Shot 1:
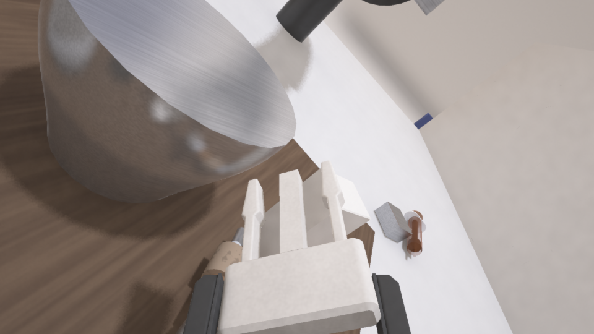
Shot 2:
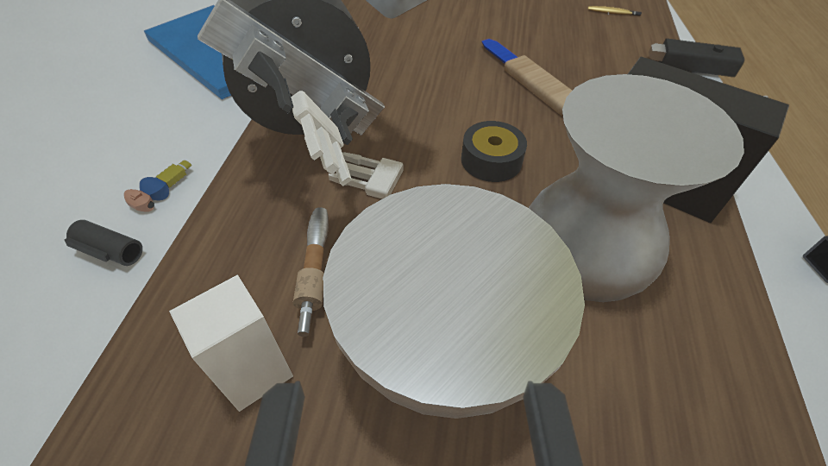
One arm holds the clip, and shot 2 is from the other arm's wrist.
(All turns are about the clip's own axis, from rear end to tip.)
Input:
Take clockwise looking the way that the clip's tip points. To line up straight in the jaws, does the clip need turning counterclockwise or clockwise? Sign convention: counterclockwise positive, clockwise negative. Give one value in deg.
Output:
-16
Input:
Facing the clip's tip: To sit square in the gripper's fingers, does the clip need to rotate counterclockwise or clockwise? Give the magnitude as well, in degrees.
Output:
Counterclockwise, 16°
